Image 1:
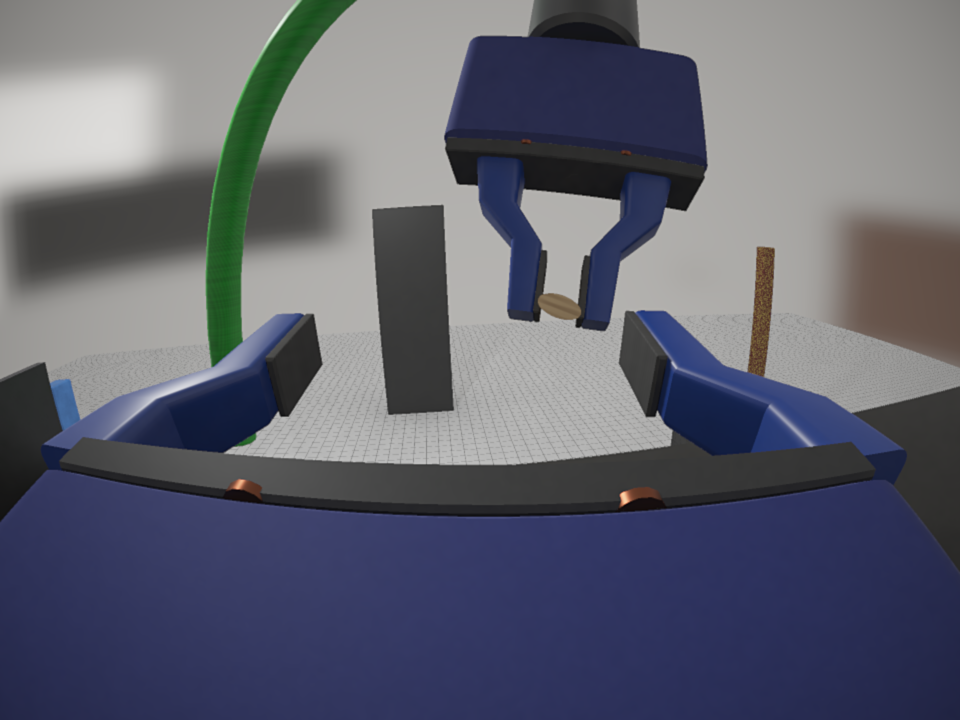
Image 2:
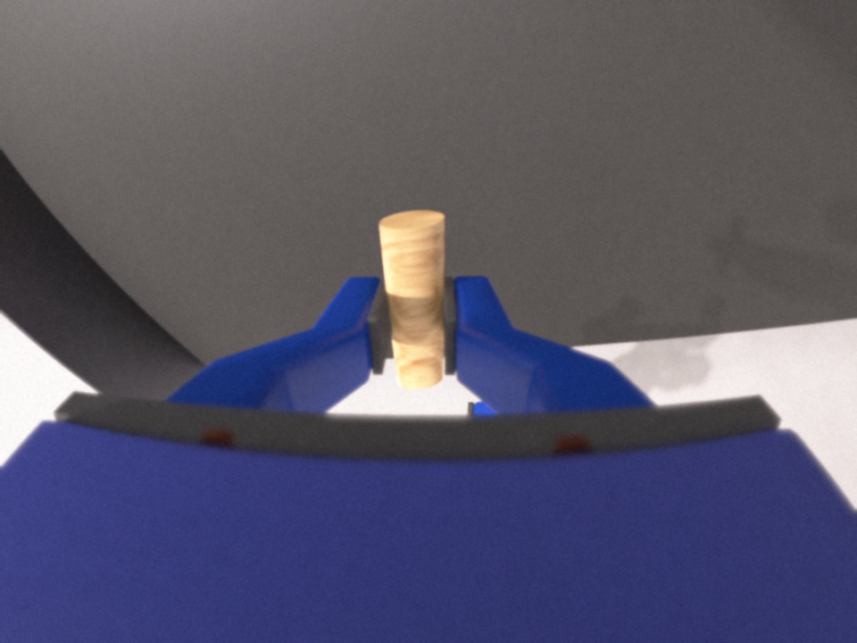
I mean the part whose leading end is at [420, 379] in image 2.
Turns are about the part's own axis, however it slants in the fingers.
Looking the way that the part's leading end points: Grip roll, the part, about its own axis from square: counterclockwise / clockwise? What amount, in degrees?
13° counterclockwise

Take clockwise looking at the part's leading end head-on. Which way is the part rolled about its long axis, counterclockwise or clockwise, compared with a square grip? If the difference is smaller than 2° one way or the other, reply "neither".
clockwise

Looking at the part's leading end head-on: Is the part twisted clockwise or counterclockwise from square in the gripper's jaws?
clockwise

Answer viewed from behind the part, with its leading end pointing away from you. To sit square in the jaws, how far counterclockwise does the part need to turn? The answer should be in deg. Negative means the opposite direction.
-13
